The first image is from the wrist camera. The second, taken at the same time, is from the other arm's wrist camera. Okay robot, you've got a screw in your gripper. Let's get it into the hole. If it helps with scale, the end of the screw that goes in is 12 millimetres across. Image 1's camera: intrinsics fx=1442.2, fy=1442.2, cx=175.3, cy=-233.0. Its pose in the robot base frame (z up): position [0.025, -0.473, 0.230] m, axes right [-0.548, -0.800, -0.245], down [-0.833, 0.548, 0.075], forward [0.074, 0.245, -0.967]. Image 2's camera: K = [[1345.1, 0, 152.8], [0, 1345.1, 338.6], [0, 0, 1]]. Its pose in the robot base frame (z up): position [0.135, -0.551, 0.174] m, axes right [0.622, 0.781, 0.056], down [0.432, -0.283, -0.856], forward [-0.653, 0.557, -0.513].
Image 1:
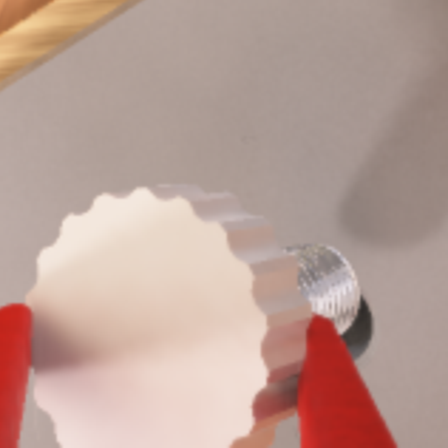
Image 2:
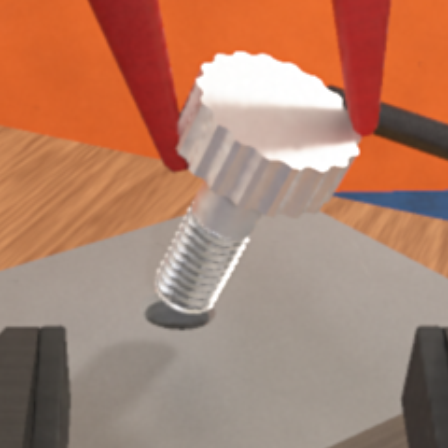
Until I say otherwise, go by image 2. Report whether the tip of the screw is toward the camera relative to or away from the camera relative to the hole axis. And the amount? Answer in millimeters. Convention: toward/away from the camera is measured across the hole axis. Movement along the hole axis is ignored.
8.7 mm toward

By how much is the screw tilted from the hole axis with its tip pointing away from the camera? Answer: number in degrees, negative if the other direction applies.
14

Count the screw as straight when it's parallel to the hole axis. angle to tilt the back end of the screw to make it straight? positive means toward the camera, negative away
-14°

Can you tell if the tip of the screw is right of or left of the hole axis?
right

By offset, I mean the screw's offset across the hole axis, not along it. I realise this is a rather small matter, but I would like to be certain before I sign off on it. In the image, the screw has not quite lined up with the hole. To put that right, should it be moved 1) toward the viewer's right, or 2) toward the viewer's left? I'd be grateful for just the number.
2
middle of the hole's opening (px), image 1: (325, 325)
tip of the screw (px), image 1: (318, 290)
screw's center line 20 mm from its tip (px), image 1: (246, 309)
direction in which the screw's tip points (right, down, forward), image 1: [0.49, 0.20, 0.85]
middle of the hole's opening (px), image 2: (177, 310)
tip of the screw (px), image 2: (182, 291)
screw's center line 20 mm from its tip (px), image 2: (224, 213)
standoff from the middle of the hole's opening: 9.0 mm
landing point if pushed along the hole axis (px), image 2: (179, 333)
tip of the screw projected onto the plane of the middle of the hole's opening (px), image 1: (328, 262)

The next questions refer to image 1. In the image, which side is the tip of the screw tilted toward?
Right

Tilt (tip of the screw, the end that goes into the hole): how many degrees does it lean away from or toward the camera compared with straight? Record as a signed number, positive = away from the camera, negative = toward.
11°

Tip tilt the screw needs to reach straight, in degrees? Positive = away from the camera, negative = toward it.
-11°
